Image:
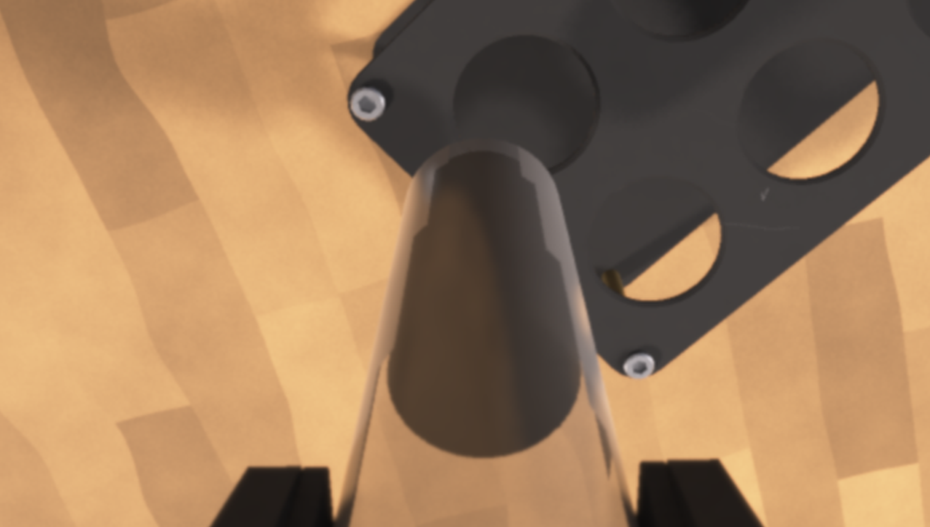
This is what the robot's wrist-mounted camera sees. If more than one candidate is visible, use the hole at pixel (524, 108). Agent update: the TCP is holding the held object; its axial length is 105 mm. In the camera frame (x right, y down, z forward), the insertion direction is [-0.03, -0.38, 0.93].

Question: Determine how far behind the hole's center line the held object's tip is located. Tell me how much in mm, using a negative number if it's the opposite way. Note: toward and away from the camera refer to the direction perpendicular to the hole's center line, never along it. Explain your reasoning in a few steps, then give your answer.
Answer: Tip at (482, 211), hole at (524, 108)
Gap along the axis ≈ 26.3 mm
Pushed straight in, it lands at (482, 167)
Its miss has a component of 55.0 px away from the viewer
Scale that way ≈ 4.59 px/mm
Offset = 55.0 / 4.59 = 12.0 mm
Answer: 12.0
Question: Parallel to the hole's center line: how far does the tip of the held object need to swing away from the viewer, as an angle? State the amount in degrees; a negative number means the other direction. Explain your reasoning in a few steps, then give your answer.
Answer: If it were straight, the held object would be seen about 21° from end-on
It's seen about 21° from end-on
Its tail end leans 21 - 21 = 0°
Answer: 0
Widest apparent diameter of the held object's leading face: 139 px
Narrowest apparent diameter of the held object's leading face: 129 px
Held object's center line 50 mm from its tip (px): (483, 344)
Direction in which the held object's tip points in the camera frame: [-0.03, -0.38, 0.93]
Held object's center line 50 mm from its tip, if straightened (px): (483, 344)
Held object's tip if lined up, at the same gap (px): (531, 144)
